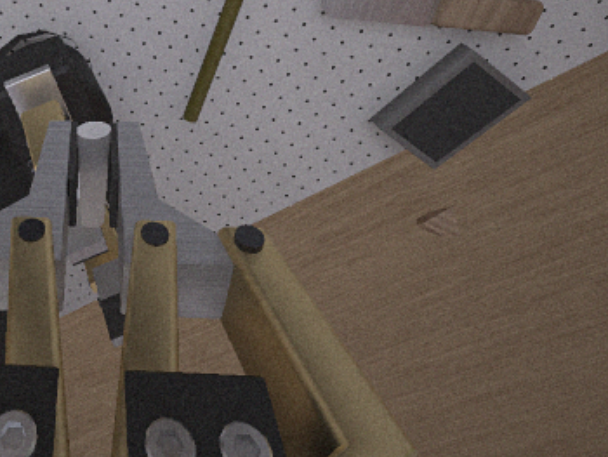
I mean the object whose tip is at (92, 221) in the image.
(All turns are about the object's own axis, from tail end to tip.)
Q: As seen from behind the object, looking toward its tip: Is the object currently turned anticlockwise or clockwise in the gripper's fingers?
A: anticlockwise
